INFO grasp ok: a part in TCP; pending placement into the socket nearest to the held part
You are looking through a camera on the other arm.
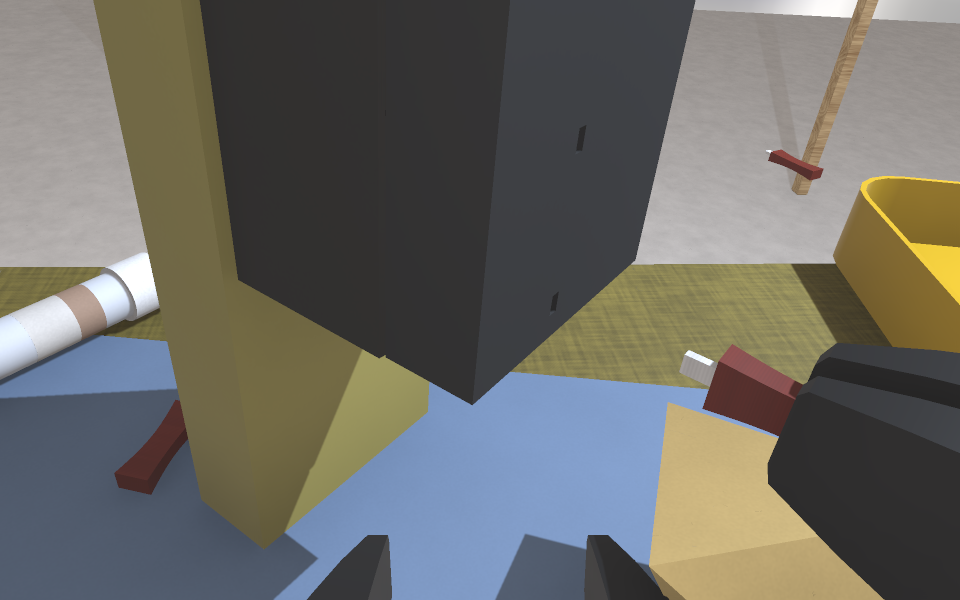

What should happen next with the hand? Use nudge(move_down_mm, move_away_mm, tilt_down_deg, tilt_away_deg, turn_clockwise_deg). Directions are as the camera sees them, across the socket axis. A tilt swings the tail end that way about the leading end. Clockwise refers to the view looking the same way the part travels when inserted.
nudge(0.0, -0.1, -1, 1, -1)
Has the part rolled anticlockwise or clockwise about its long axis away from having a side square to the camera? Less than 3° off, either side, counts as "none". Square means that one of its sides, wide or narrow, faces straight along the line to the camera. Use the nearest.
Anticlockwise
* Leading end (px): (683, 361)
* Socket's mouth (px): (554, 303)
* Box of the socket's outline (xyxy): [549, 291, 558, 315]
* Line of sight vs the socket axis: 69°
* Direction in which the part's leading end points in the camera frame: [-0.80, -0.39, 0.47]
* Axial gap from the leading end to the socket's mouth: 25 mm
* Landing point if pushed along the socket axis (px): (554, 303)
